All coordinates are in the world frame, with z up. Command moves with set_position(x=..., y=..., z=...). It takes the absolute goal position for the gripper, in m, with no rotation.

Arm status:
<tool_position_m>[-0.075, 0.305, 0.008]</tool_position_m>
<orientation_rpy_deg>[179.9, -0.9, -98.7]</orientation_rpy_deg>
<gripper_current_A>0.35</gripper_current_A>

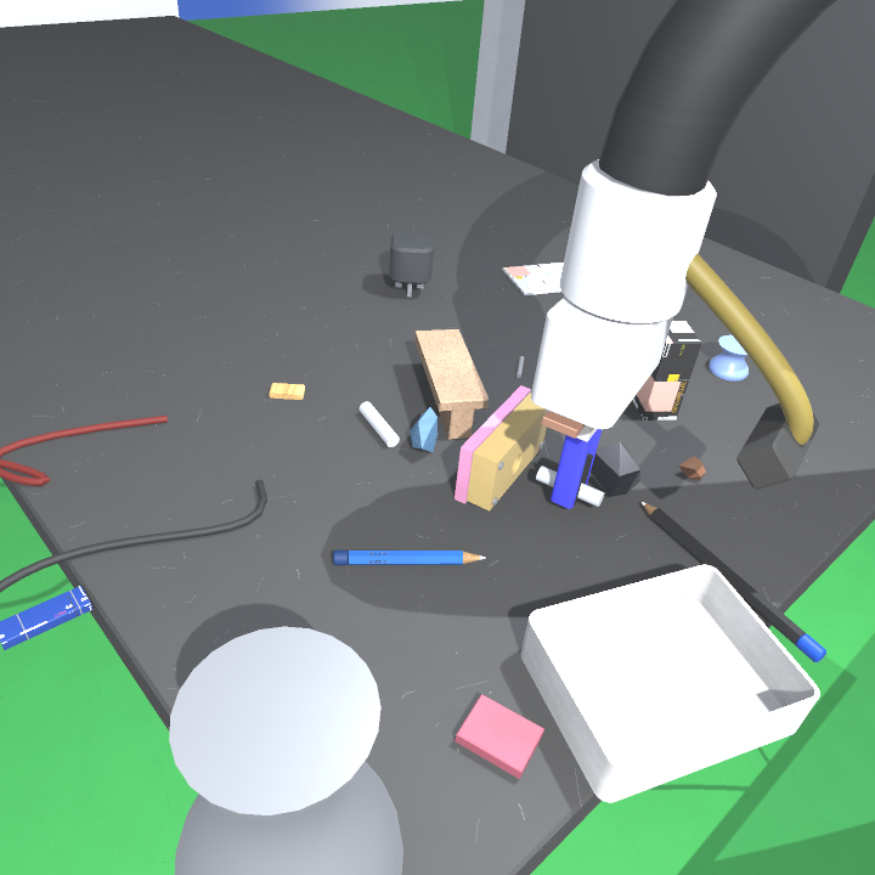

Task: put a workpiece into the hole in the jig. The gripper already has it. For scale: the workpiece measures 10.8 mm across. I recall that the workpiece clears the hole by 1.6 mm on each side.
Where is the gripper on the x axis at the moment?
-0.075 m
